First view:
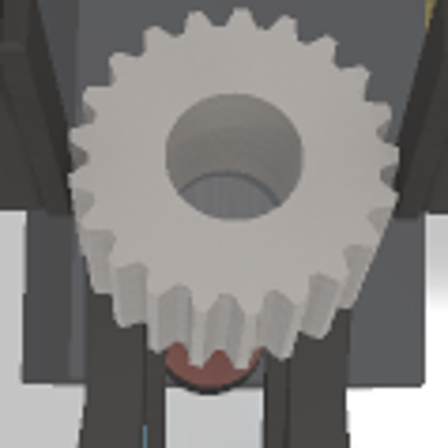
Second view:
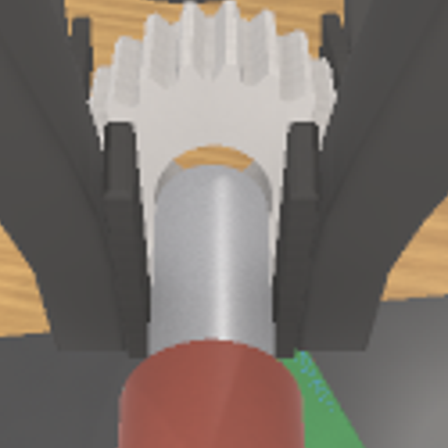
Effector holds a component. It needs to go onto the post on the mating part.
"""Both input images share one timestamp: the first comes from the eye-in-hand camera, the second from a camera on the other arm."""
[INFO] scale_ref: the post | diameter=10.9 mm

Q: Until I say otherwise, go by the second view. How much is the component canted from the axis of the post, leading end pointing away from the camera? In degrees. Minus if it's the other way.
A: -8
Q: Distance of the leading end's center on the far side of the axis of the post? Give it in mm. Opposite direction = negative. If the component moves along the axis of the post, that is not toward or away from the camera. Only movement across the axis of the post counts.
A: 0.0
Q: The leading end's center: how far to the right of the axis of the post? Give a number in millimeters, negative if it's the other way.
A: 0.2
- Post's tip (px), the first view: (223, 231)
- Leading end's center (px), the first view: (226, 226)
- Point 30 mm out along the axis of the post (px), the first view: (235, 138)
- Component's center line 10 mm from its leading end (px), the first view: (231, 185)
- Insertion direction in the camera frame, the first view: [0.00, 0.19, 0.98]
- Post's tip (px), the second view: (211, 212)
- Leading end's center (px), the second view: (213, 200)
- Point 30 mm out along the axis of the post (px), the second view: (211, 53)
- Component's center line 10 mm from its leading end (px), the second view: (214, 154)
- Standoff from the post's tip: 2.0 mm
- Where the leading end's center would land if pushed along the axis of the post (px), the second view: (213, 212)
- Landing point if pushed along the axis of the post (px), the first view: (225, 231)
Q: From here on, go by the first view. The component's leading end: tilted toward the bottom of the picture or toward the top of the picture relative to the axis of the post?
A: Down
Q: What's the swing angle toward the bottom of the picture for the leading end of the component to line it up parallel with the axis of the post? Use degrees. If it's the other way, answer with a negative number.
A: -8
